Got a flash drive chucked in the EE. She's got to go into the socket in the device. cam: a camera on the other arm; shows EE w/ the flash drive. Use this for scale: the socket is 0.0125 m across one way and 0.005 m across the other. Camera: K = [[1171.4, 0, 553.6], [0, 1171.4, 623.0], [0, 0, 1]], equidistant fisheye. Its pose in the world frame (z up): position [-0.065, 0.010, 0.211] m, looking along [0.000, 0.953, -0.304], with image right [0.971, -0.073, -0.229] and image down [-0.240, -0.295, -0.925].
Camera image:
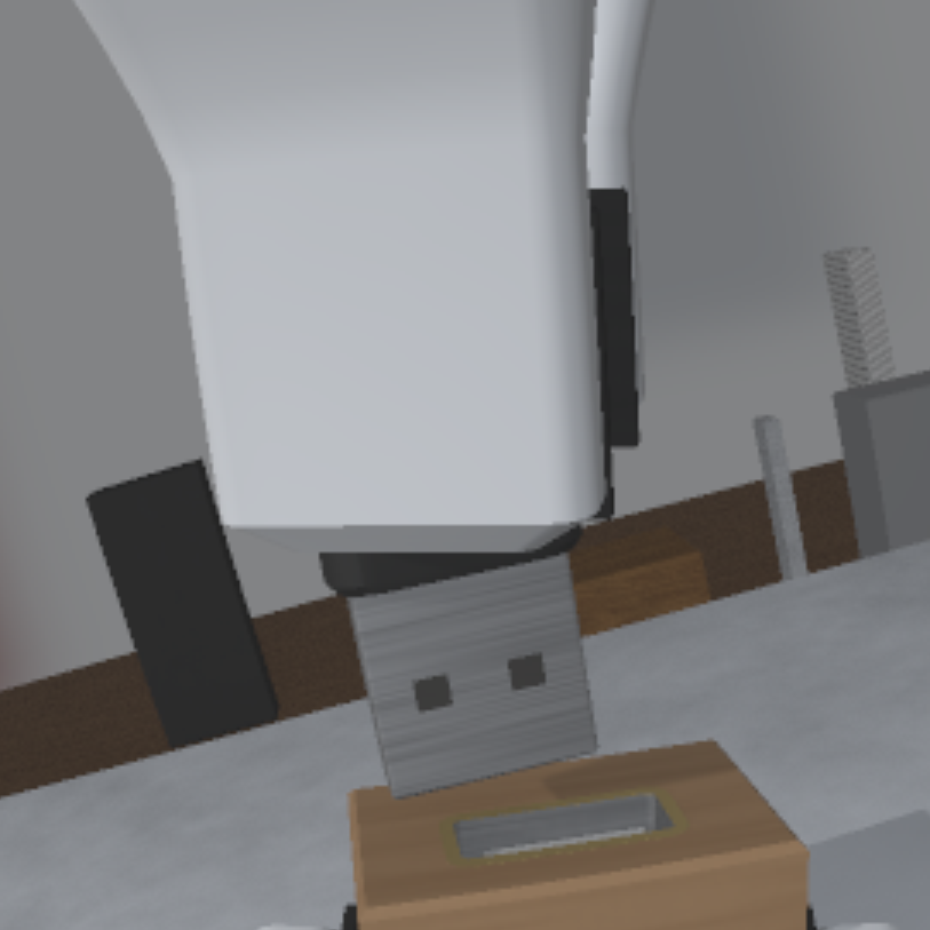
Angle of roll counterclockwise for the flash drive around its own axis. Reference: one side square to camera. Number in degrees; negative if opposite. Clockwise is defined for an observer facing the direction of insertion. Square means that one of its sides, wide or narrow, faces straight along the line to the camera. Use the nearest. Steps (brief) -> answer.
Across its leading end, its midline runs from [388, 788] to [589, 740]
Square to the camera, that would run from [388, 783] to [592, 744]
So it's rolled about 7° counterclockwise
=> 7
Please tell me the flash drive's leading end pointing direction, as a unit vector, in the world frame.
[-0.08, -0.03, -1.00]
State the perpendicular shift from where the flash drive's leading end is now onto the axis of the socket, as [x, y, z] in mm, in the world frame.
[3.8, -0.7, -0.6]
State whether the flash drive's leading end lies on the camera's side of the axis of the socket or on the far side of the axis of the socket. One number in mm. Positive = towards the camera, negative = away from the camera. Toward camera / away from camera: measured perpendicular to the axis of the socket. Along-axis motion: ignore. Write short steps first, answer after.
Leading end at [490, 764], socket at [562, 825]
Gap along the axis ≈ 4.0 mm
Pushed straight in, it lands at [496, 826]
Its miss has a component of 4.6 px away from the camera
Scale that way ≈ 7.77 px/mm
Offset = 4.6 / 7.77 = 0.6 mm
=> -0.6
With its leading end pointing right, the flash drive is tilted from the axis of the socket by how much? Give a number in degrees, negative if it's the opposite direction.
5
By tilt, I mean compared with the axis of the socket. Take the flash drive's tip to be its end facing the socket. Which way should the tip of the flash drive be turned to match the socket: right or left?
Left
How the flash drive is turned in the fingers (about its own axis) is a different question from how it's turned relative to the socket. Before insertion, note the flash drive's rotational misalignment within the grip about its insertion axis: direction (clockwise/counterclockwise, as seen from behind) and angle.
Counterclockwise, 25°
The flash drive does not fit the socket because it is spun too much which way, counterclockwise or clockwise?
counterclockwise
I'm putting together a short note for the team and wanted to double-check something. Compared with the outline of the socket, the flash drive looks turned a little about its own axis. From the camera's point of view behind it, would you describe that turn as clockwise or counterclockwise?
Counterclockwise
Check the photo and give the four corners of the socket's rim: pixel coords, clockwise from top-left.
[451, 822], [653, 792], [676, 828], [462, 860]
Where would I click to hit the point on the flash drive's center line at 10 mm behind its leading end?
[459, 598]
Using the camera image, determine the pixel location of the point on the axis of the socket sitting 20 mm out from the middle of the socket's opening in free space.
[538, 487]
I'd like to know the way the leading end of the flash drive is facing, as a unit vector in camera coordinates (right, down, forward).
[0.16, 0.95, 0.27]
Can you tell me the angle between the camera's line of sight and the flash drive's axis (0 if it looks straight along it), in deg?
68 degrees
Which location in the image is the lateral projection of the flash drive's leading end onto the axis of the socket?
[558, 763]
